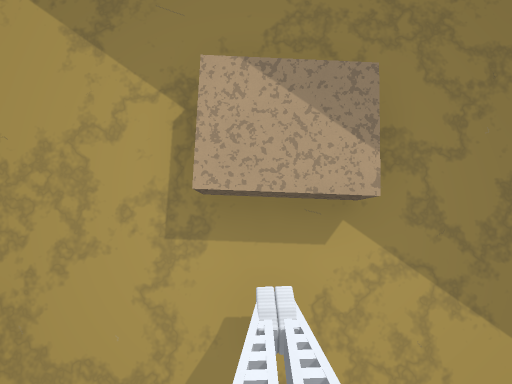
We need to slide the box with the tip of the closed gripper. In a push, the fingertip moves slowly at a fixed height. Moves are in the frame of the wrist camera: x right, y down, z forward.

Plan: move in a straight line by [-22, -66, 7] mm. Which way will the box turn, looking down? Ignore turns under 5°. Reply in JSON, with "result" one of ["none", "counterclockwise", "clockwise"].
{"result": "clockwise"}
